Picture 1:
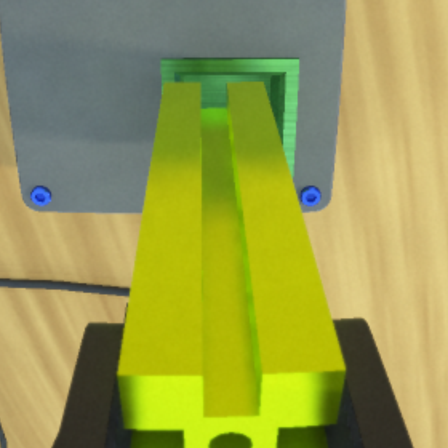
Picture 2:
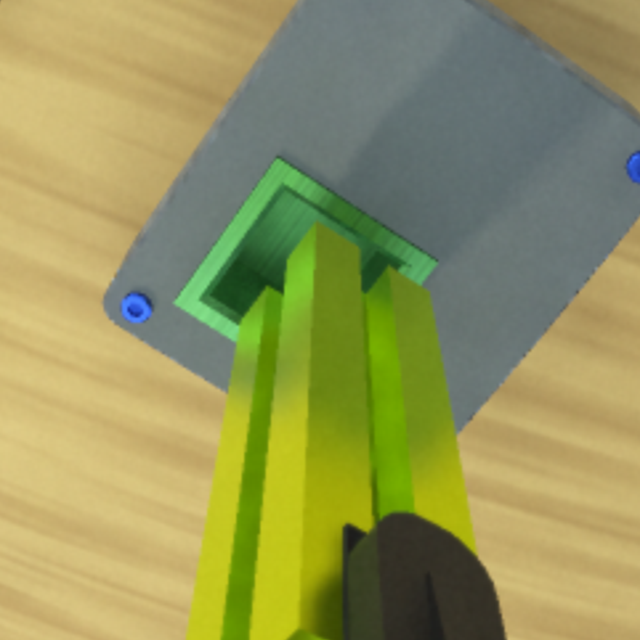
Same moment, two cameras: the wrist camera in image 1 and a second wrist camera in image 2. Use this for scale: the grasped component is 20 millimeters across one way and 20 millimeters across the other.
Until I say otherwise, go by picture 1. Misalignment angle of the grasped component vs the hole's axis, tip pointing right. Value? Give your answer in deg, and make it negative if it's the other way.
-1

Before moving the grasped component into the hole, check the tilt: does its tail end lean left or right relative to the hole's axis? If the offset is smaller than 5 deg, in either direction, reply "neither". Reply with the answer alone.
neither

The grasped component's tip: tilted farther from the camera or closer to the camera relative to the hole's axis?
Farther

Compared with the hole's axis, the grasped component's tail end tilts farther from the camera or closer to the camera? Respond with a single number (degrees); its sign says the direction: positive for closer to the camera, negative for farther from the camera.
+2

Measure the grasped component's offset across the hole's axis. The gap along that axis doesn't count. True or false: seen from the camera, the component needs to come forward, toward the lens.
False

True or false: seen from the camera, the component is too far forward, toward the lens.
True

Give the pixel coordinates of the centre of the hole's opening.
[229, 123]

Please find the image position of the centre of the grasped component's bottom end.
[213, 128]

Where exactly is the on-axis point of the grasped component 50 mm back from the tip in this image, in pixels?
[221, 268]

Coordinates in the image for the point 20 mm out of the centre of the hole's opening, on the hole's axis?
[233, 164]

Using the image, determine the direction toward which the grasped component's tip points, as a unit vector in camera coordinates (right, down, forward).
[-0.01, -0.33, 0.94]

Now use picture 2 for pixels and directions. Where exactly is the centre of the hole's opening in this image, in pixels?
[303, 284]

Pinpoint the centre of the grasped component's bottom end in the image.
[334, 307]

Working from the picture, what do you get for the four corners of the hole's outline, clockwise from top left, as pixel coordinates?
[284, 192], [401, 268], [322, 369], [208, 298]

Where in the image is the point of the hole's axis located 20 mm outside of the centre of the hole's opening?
[296, 342]

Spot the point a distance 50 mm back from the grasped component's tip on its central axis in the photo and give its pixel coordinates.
[333, 519]

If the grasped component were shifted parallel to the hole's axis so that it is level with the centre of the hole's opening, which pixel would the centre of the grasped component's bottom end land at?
[336, 278]

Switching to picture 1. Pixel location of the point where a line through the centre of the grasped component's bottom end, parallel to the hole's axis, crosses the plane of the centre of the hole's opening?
[213, 108]

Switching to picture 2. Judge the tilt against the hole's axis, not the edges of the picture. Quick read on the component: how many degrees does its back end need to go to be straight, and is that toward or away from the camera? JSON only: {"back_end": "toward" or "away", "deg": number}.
{"back_end": "toward", "deg": 2}

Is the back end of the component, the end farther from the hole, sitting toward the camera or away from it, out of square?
Away from it
